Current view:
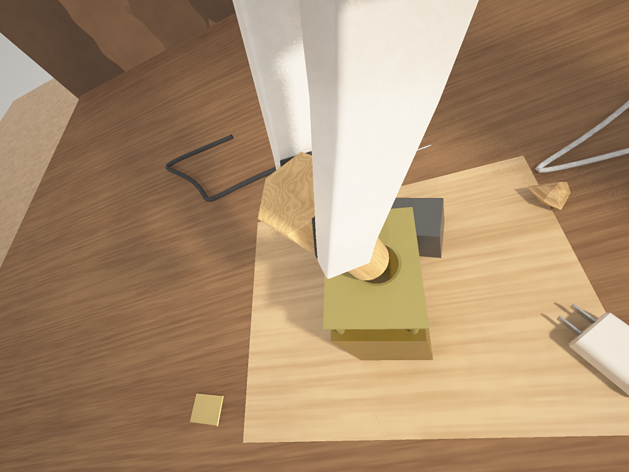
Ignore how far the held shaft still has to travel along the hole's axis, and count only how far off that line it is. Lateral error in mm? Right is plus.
-3.7 mm

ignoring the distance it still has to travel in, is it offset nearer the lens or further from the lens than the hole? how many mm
nearer the lens, 1.5 mm

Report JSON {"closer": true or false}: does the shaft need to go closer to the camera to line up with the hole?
{"closer": false}

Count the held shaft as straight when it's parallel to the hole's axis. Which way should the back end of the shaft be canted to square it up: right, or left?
It should be canted right.

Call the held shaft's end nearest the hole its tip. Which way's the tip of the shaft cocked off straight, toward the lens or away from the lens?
Away
